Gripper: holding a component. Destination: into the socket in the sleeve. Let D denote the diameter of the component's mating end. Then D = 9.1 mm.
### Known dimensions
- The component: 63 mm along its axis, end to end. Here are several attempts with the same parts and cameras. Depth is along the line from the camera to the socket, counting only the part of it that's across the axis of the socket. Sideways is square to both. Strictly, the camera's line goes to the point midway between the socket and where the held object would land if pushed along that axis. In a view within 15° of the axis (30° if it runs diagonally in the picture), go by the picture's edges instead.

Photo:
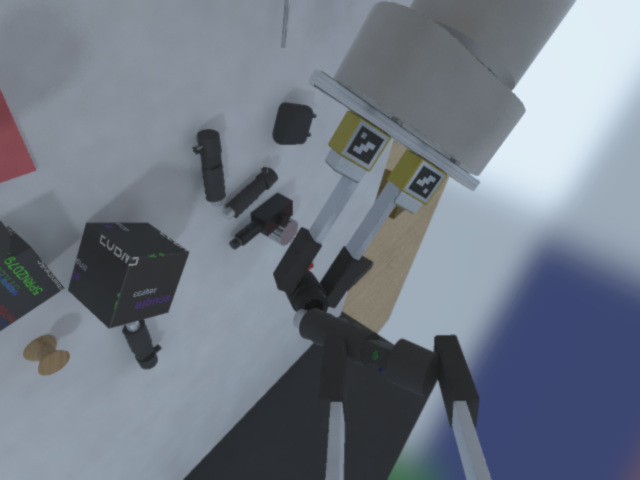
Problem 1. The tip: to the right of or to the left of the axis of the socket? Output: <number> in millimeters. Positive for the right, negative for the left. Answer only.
-8
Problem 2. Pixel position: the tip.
(299,318)
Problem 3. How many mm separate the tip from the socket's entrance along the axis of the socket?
4 mm

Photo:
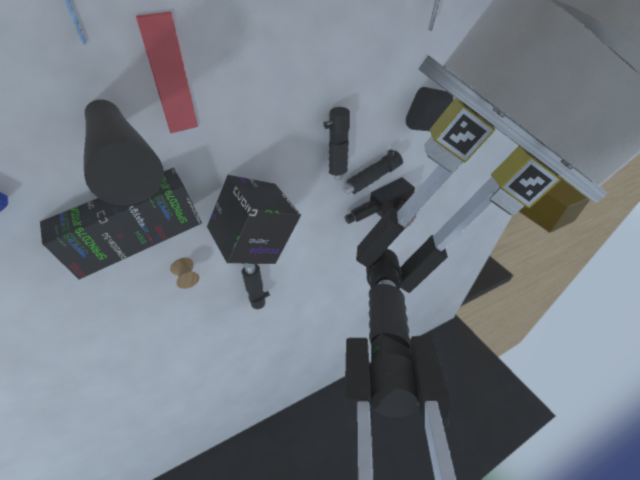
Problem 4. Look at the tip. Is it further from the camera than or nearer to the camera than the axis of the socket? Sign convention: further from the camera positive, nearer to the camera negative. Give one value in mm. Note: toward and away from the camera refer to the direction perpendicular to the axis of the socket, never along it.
-2
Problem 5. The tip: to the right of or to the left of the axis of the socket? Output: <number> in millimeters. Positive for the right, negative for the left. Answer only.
0
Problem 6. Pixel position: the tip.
(386,287)
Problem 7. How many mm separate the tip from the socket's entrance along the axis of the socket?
3 mm

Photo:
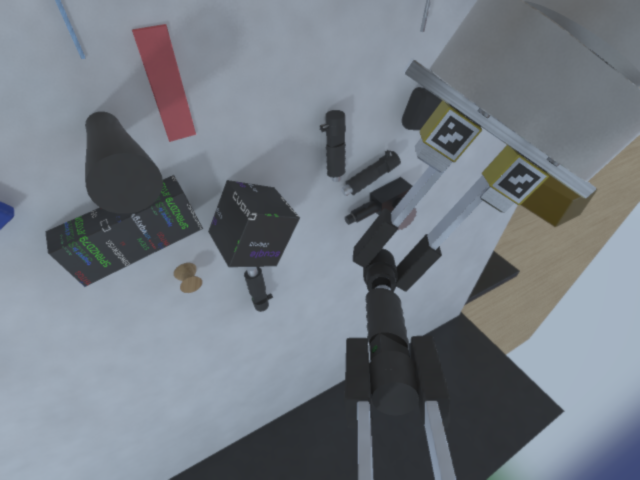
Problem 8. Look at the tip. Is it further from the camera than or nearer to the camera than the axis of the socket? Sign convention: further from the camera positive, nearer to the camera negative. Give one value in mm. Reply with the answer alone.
0
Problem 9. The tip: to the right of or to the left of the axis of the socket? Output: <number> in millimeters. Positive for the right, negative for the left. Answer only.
0
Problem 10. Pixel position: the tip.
(382,292)
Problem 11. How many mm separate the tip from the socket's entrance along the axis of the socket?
6 mm

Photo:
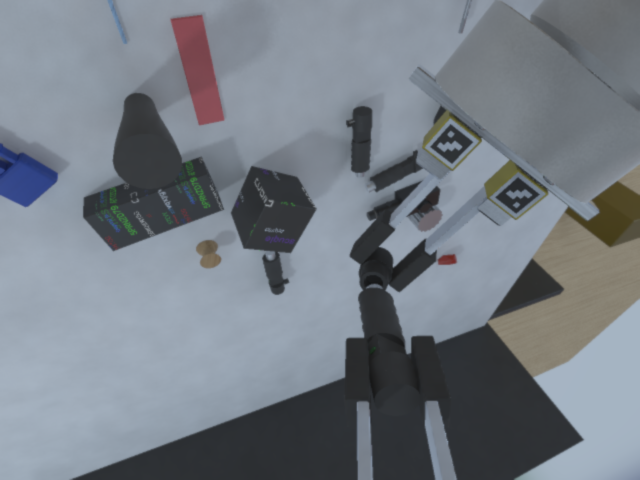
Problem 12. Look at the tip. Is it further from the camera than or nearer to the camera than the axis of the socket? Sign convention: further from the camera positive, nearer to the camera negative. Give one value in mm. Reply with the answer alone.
-3
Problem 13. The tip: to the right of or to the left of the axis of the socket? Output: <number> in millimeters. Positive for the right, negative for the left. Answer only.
1
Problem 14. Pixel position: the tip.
(374,291)
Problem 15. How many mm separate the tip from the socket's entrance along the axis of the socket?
11 mm

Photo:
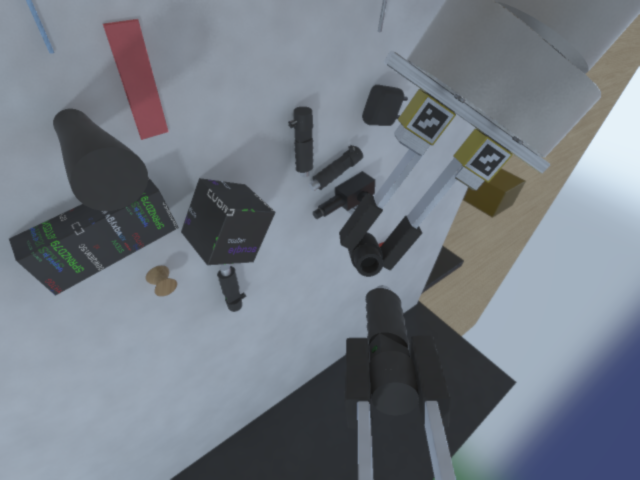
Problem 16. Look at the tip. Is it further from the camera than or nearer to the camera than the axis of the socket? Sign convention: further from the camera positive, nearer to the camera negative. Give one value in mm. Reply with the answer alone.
4
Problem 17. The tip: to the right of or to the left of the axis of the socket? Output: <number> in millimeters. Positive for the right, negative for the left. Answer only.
1
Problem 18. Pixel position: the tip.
(382,292)
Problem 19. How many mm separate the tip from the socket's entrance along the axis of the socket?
21 mm

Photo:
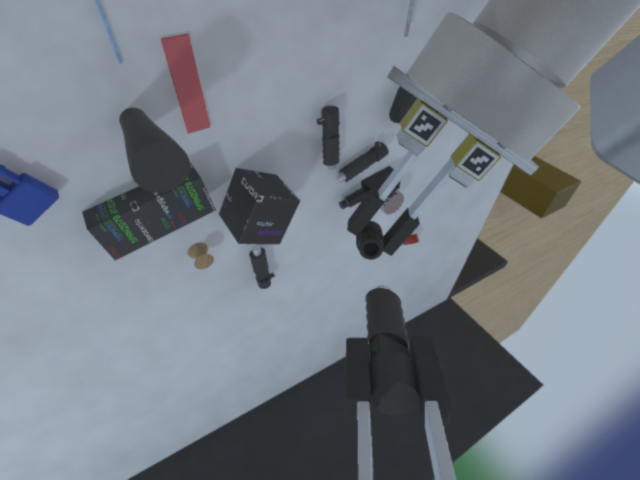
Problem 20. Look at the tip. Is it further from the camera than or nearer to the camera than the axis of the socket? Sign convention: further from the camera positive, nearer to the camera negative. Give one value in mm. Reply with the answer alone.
-3
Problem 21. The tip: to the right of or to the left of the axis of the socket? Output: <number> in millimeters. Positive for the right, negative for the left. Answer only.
3
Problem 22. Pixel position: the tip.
(382,292)
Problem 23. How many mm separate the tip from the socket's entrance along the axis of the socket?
51 mm

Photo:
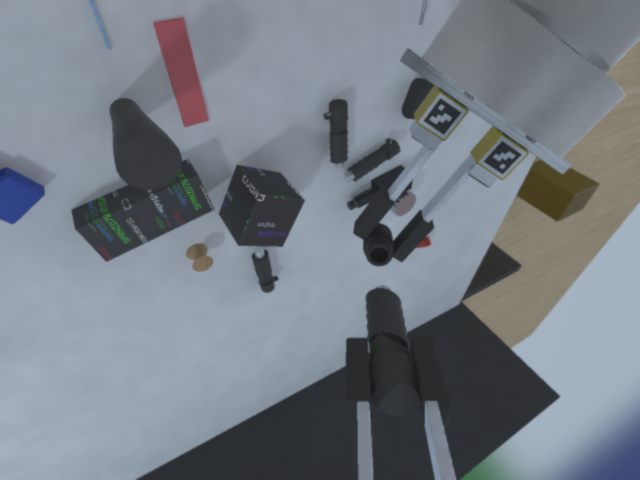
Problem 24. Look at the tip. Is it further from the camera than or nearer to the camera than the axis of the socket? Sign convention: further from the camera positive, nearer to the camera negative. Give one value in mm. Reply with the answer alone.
4
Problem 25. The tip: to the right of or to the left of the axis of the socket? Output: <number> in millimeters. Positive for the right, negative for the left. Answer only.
-1
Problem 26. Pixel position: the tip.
(382,292)
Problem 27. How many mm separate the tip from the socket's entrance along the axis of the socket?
30 mm

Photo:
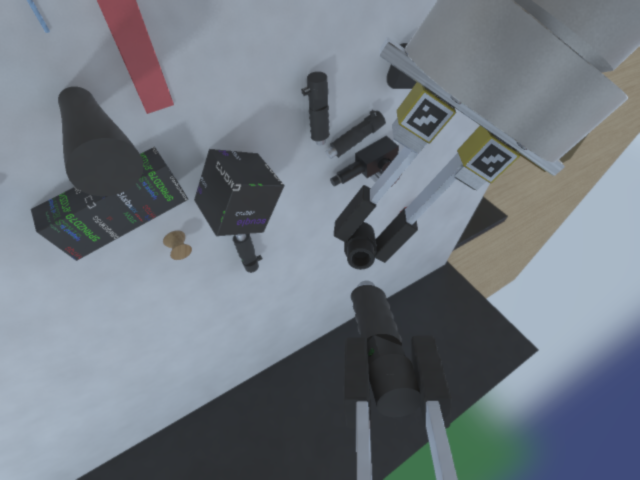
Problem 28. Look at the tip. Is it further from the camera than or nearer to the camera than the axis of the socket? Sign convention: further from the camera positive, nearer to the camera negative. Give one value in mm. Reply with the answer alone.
1
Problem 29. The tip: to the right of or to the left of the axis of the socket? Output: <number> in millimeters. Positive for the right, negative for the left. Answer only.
1
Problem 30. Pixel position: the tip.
(365,287)
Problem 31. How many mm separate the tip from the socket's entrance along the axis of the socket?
21 mm
